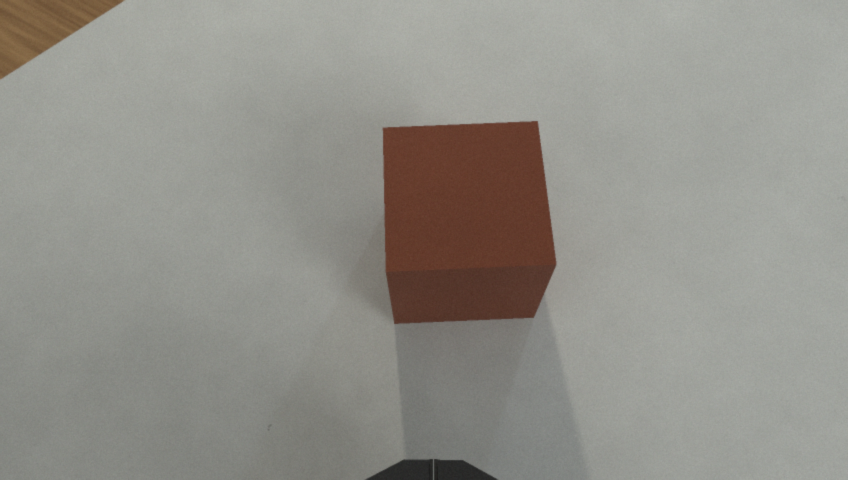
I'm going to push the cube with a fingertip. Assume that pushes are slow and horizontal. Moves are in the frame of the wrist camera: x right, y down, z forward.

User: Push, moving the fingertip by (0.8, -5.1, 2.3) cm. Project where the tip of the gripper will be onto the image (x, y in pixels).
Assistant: (460, 252)

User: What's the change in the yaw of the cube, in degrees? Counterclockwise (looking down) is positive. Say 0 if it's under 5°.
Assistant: 0

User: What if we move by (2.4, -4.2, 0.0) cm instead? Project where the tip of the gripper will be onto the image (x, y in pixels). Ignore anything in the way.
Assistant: (537, 293)

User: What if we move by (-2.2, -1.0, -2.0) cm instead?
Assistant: (327, 459)

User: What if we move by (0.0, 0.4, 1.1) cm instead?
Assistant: (432, 473)

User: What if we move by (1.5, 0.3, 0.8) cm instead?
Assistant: (496, 476)

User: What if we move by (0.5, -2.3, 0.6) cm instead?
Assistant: (455, 370)
